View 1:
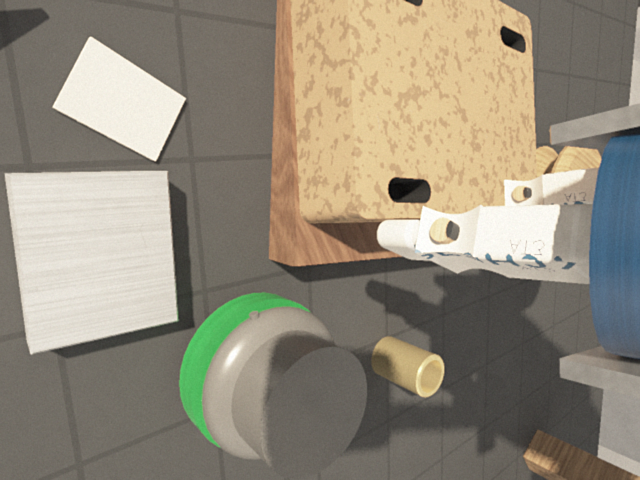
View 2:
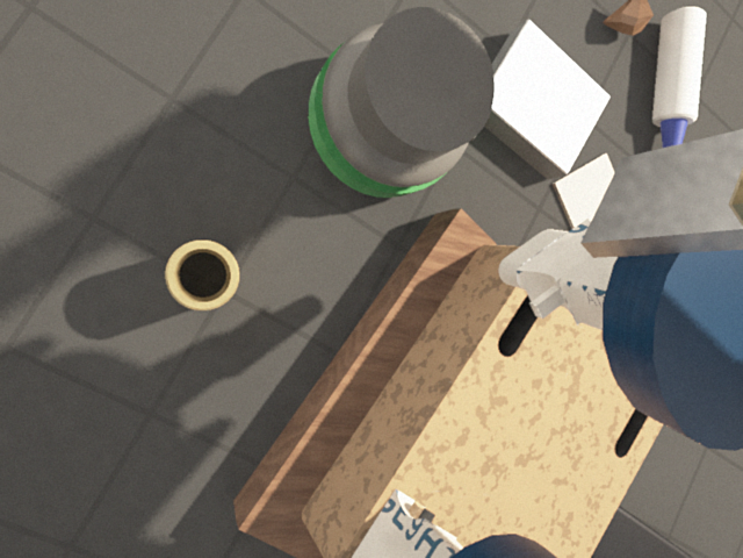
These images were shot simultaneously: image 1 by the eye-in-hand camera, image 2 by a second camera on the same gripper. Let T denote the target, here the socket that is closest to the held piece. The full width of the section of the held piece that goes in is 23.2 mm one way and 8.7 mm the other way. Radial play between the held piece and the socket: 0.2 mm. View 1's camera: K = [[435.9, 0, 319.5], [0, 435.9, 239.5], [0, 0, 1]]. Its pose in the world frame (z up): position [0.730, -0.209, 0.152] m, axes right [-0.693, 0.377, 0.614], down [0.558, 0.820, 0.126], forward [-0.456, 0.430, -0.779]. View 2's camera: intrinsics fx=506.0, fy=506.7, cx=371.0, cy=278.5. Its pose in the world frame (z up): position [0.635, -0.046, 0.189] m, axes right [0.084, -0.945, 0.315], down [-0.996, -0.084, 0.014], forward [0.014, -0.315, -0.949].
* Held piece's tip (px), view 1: (397, 240)
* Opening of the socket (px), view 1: (410, 190)
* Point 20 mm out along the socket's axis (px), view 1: (458, 183)
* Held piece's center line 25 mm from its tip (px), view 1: (471, 242)
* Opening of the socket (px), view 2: (520, 325)
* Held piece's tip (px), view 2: (528, 256)
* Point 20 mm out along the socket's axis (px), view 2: (568, 337)
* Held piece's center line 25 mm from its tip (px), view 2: (585, 269)
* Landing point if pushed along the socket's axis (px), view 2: (513, 255)
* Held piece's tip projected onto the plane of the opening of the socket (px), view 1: (382, 240)

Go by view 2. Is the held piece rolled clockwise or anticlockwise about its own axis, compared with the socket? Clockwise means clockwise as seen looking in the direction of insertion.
Clockwise

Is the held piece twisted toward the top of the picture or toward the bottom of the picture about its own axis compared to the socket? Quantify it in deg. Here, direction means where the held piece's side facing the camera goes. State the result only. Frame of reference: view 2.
Up, 18°

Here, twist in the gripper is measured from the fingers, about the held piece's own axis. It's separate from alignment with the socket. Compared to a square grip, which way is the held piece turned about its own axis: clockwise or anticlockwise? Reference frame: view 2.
Clockwise

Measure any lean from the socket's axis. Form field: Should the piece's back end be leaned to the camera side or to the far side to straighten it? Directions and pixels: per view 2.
The back end should be leaned 6° to the far side.

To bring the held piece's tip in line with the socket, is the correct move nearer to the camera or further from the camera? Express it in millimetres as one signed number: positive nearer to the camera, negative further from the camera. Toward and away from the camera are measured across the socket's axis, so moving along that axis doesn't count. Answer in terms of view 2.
-8.1

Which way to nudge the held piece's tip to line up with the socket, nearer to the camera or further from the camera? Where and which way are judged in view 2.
Further
